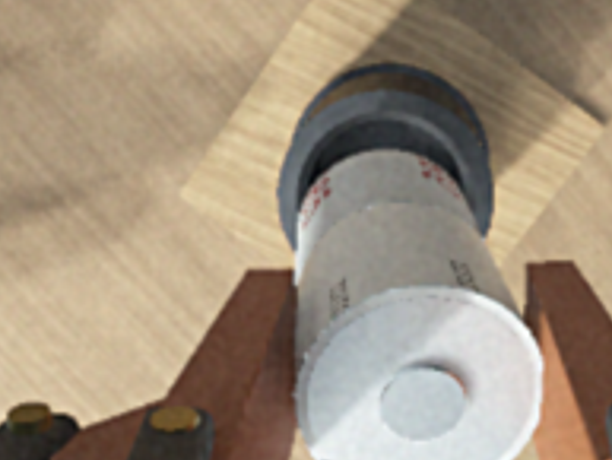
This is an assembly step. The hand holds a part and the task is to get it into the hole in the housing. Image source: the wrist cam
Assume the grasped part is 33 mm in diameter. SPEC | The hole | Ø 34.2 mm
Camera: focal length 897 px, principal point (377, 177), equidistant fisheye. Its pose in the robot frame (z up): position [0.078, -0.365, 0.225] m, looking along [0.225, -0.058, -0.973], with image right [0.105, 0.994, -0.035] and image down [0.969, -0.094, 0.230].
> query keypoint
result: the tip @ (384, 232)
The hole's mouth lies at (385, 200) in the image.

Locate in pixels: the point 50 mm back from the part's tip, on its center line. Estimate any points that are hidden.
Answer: (412, 360)
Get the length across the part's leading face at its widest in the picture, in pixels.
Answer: 172 px
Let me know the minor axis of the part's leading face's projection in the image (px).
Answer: 159 px
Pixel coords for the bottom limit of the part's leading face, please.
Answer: (383, 310)
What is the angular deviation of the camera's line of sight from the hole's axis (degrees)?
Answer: 14.8 degrees
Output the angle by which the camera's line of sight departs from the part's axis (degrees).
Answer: 21.5 degrees
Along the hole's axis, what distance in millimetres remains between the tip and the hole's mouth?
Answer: Can't tell exactly when looking along the axis: about 13 to 33 mm. A side view would help.
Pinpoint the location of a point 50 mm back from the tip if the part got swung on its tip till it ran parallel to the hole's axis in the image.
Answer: (374, 337)
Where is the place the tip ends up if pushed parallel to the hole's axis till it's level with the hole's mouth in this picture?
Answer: (386, 205)
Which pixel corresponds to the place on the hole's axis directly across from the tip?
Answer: (382, 227)
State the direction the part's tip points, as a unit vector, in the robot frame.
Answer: [-0.08, -0.10, -0.99]
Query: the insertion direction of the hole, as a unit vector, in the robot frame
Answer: [0.00, 0.00, -1.00]
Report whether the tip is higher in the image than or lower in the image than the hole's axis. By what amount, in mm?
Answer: lower, 1.1 mm
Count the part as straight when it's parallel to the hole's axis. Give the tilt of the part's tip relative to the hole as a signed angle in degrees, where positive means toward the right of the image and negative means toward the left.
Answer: -6.2°
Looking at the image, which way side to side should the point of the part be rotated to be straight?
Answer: Right
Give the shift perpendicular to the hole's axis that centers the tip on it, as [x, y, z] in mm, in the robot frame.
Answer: [-1.1, -0.2, 0.0]
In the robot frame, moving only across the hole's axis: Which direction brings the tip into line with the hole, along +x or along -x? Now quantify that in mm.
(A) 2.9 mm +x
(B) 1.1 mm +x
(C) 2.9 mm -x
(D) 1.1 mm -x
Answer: D
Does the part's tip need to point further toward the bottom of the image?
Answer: Yes
